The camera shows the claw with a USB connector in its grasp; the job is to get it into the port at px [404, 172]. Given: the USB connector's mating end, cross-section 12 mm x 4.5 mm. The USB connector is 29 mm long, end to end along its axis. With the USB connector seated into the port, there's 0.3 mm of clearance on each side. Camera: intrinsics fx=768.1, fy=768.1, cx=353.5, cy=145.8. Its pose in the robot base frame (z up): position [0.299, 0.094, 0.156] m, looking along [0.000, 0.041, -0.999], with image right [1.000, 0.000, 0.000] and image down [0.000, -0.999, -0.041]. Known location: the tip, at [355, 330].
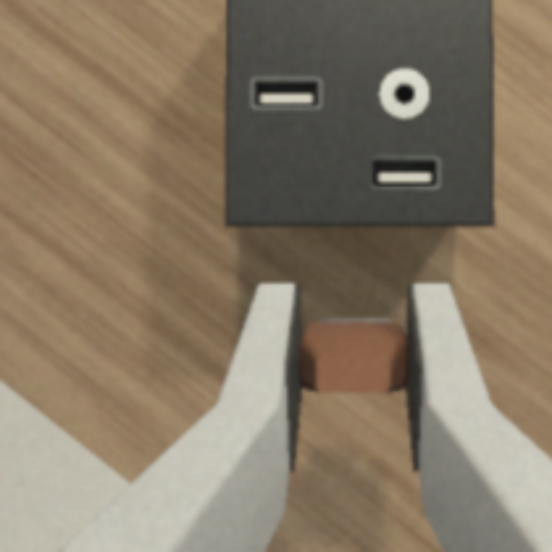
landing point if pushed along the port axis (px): [355, 315]
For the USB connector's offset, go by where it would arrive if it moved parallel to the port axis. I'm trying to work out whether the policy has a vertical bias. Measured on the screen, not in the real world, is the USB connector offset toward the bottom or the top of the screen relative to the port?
Bottom
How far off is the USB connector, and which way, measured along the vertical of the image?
27 mm toward the bottom
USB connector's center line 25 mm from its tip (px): [353, 367]
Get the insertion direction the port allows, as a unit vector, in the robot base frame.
[0.00, 0.00, -1.00]
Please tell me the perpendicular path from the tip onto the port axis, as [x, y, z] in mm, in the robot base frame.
[9.5, 27.2, 0.0]
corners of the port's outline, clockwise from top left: [372, 159], [437, 159], [437, 186], [372, 186]
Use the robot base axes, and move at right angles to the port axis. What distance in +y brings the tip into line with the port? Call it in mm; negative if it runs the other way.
27
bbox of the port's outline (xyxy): [372, 159, 437, 186]
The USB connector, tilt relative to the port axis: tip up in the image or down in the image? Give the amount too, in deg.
0°
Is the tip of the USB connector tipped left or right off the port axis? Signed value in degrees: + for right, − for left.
1
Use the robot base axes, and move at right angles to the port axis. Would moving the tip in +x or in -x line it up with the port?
+x
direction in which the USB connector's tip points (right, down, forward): [0.01, 0.04, 1.00]
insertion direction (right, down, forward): [0.00, 0.04, 1.00]
